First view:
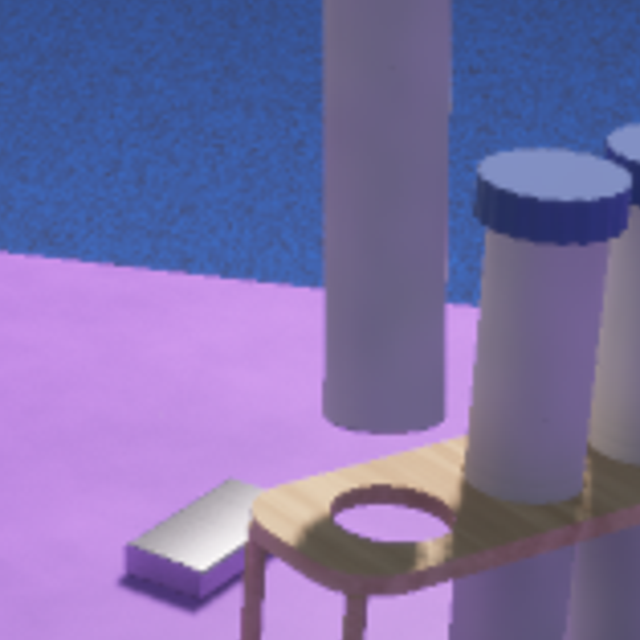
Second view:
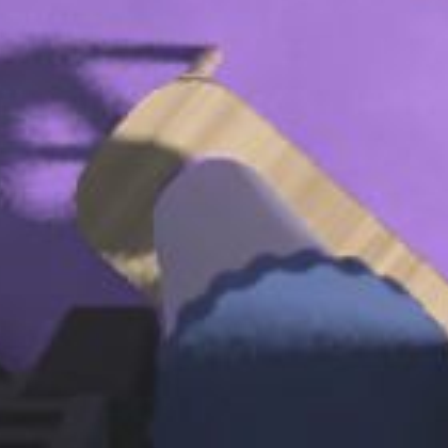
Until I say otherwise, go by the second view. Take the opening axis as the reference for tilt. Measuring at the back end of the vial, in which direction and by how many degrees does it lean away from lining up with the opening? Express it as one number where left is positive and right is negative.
-10°
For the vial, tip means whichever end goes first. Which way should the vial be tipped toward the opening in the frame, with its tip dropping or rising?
rising
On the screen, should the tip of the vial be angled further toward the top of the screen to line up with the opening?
Yes
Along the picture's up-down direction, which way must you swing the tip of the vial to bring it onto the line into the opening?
Upward
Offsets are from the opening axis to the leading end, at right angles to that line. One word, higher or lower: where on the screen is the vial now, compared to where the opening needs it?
higher
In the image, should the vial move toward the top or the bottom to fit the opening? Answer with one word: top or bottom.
bottom
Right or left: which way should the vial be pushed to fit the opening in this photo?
It should be pushed to the left.
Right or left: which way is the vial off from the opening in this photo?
It's off to the right.
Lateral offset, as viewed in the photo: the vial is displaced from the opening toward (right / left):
Right
